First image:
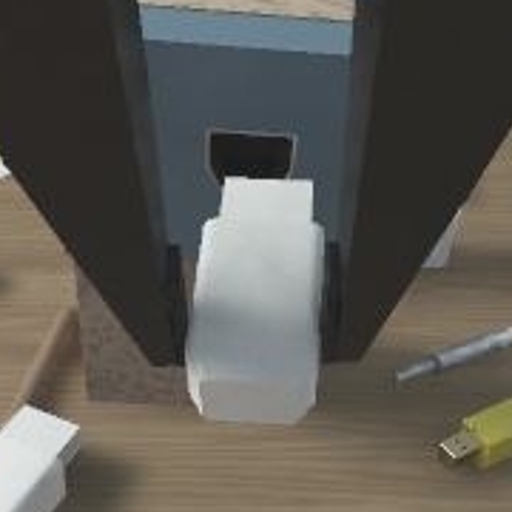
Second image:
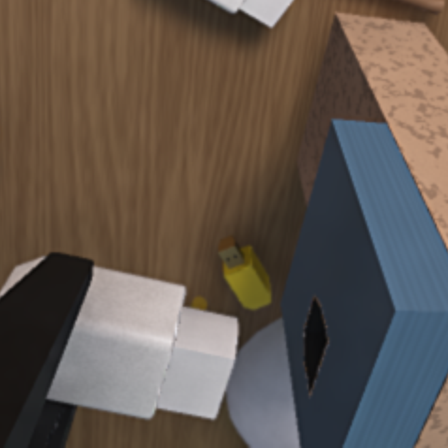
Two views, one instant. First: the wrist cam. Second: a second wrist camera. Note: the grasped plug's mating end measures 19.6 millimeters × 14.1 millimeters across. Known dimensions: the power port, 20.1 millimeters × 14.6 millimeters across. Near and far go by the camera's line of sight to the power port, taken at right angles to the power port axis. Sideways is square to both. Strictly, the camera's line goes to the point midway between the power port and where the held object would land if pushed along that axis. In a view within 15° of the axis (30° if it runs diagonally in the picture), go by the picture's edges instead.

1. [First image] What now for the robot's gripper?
Tilt the grasped plug's back end 5 degrees to the right and 9 degrees nearer to the camera, pivoting on its tip. Turn it 5 degrees clockwise, as seen from its back end. Move the grasped plug 4.5 mm to the left and 2.5 mm further from the camera. Then slide it straight in.
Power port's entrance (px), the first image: (250, 162)
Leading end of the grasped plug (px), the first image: (269, 203)
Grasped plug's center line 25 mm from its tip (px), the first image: (261, 284)
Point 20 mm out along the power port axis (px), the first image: (250, 208)
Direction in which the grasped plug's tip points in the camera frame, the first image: [0.06, -0.85, 0.52]
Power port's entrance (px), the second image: (313, 340)
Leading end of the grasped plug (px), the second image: (228, 362)
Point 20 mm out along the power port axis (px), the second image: (237, 340)
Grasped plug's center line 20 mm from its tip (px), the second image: (149, 346)
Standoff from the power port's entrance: 21.7 mm
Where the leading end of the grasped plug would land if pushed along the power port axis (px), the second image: (312, 362)
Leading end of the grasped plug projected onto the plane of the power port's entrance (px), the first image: (268, 152)
